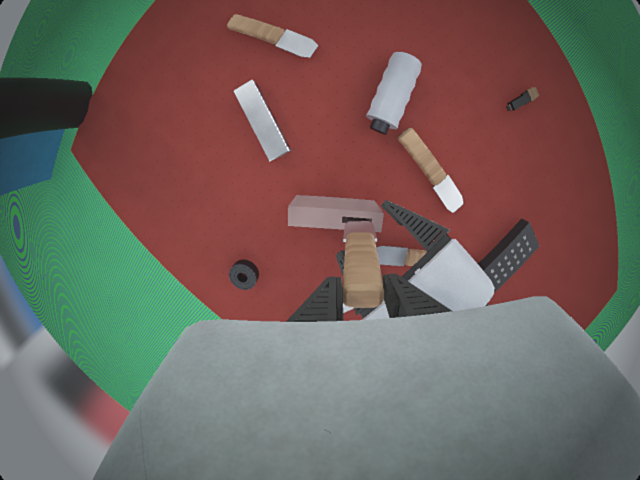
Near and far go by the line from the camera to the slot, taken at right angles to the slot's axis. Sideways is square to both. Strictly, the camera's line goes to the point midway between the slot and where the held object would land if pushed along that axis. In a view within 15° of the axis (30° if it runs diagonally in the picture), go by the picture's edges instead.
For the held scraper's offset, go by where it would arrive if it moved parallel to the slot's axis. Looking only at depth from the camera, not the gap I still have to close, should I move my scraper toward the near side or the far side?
Toward the far side.
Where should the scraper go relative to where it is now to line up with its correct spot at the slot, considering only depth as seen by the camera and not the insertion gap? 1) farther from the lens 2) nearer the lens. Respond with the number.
1
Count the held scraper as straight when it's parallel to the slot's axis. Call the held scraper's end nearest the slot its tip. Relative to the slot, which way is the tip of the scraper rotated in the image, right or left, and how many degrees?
Right, 5 degrees
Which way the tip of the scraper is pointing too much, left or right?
It points too much to the right.
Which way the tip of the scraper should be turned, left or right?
It should be turned to the left.
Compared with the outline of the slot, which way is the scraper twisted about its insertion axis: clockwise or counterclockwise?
It's twisted counterclockwise.
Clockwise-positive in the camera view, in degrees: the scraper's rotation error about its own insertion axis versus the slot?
-7°
